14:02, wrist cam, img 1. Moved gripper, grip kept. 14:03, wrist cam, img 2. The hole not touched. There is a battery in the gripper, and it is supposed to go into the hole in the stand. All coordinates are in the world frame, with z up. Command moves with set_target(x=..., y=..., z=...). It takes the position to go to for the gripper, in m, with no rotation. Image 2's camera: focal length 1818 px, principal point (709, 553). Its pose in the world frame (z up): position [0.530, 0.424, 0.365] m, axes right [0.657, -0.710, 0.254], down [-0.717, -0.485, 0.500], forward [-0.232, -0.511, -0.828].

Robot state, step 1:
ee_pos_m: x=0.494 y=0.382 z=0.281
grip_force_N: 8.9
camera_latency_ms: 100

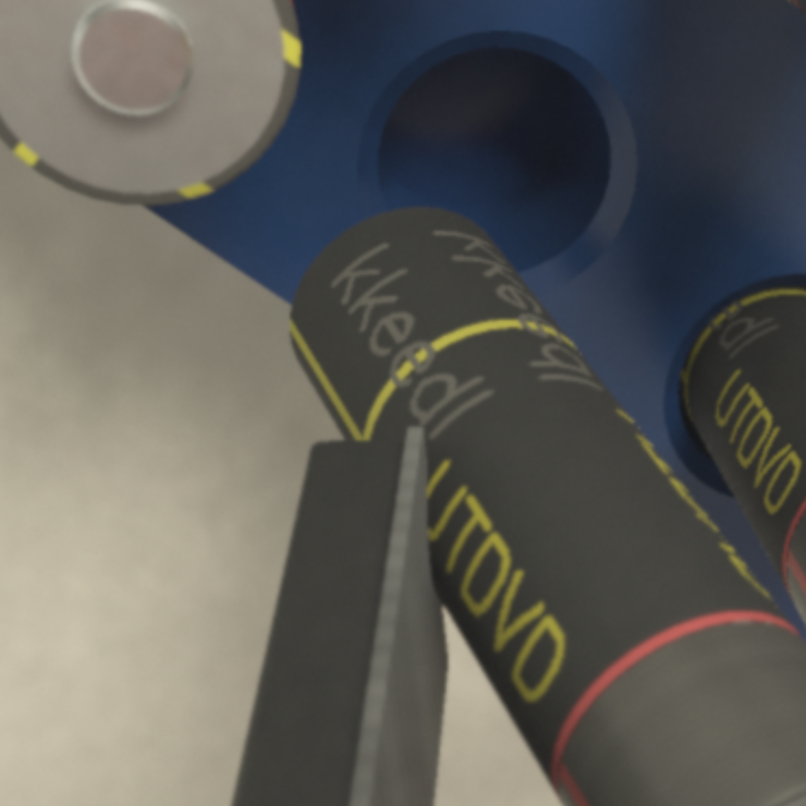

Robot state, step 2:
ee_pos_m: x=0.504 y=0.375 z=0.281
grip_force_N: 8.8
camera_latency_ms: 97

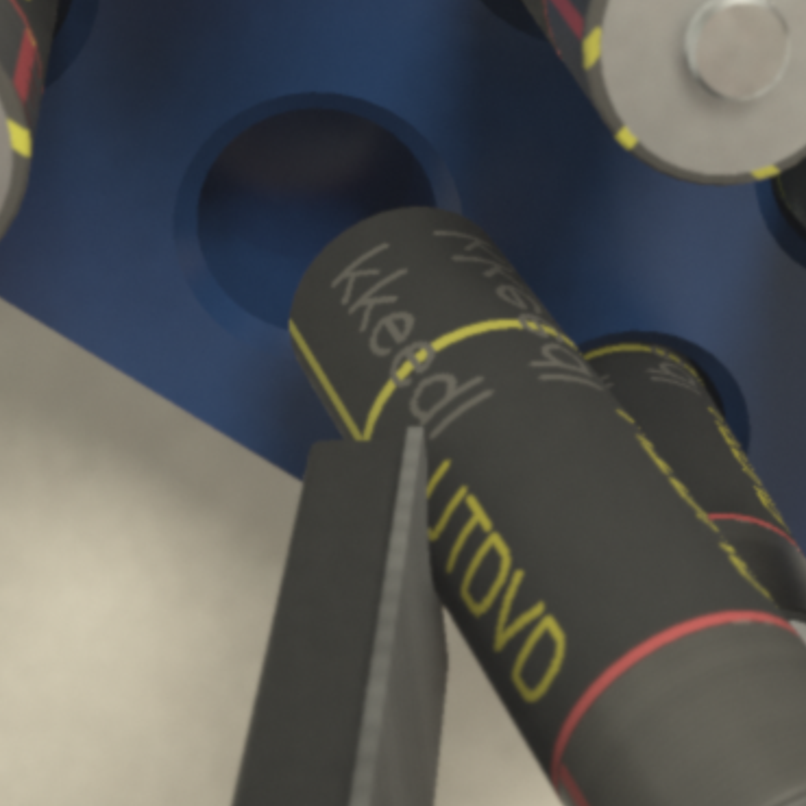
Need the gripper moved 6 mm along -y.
set_target(x=0.504, y=0.369, z=0.281)
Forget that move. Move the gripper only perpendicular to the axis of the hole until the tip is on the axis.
set_target(x=0.502, y=0.379, z=0.281)
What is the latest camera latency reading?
97 ms
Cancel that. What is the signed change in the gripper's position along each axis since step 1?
x=0.010 y=-0.007 z=0.000
